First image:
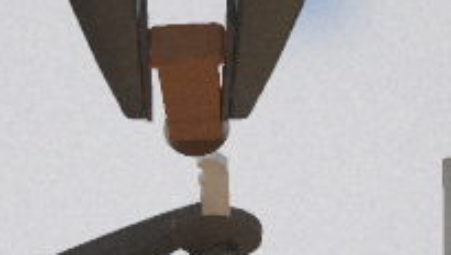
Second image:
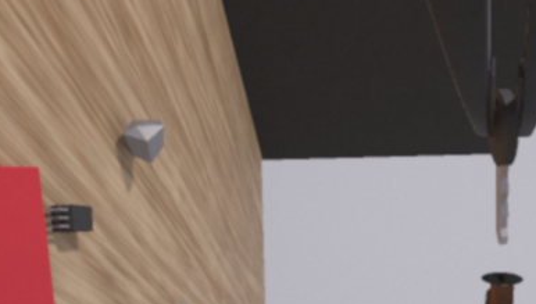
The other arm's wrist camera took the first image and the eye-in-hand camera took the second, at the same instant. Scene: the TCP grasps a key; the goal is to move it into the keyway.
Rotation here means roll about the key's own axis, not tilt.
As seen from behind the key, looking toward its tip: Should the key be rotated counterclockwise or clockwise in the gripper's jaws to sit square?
clockwise
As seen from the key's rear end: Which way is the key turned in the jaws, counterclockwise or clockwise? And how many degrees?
16° counterclockwise
